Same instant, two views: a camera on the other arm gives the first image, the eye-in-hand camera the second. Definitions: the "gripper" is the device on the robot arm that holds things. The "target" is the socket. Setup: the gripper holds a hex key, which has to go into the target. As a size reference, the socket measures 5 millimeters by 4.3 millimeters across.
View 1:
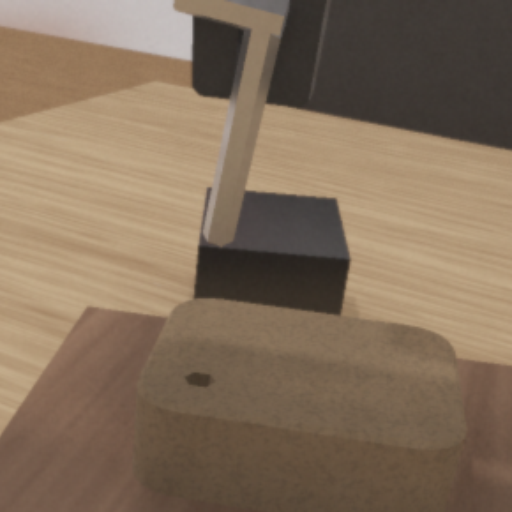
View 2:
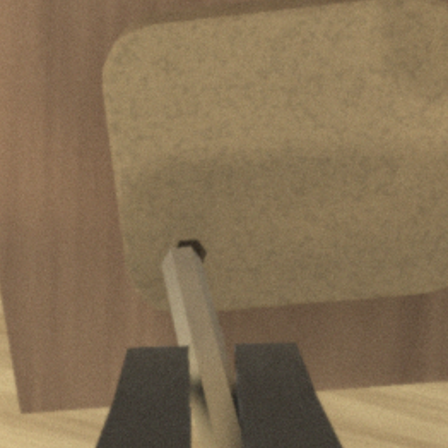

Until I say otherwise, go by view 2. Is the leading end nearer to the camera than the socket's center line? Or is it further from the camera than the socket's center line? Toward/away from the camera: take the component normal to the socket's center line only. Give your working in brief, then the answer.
View 2: leading end at (181, 260), socket at (189, 254)
View 1: leading end at (217, 238), socket at (199, 379)
Let g be the gap along the axis, d the offset away from view 2's camera, and s the offset to the right in view 2
s ≈ -1.1 mm
In view 2 it looks 0.7 mm out along the axis: 0.38 g + 0.93 d + 0.01 s = 0.7
In view 1 it looks 21.0 mm out along the axis: 0.89 g - 0.45 d - 0.11 s = 21.0
Solving: g = 19.8 mm, d = -7.3 mm
Final answer: Nearer

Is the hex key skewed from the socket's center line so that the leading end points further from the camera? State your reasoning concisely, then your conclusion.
If it were straight, the hex key would be seen about 23° from end-on
It's seen about 36° from end-on
Its rear end leans 36 - 23 = 13° further from the camera, so its leading end points nearer to the camera
Final answer: No

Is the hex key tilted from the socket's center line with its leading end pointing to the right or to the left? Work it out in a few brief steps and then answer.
Leading end at (181, 260)
20 mm back along its center line: (210, 380)
If it were straight, that would be at (179, 343)
The difference has a component of 32.2 px to the right
At about 10.46 px/mm, that's 32.2 / 10.46 = 3.1 mm
Its rear end leans asin(3.1 / 20) = 9° that way, so its leading end points to the left
Final answer: Left

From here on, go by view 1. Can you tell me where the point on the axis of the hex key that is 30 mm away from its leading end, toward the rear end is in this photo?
(262, 33)

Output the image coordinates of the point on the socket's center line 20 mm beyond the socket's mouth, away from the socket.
(211, 254)

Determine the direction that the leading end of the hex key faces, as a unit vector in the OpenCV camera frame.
[-0.14, 0.66, 0.74]

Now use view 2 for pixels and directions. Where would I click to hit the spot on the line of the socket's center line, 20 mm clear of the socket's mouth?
(190, 318)

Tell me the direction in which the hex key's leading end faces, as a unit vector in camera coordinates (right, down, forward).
[-0.10, -0.43, 0.90]

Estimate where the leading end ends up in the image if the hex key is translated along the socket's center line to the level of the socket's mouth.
(182, 204)

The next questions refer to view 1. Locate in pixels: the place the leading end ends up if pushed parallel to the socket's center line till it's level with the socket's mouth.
(205, 358)
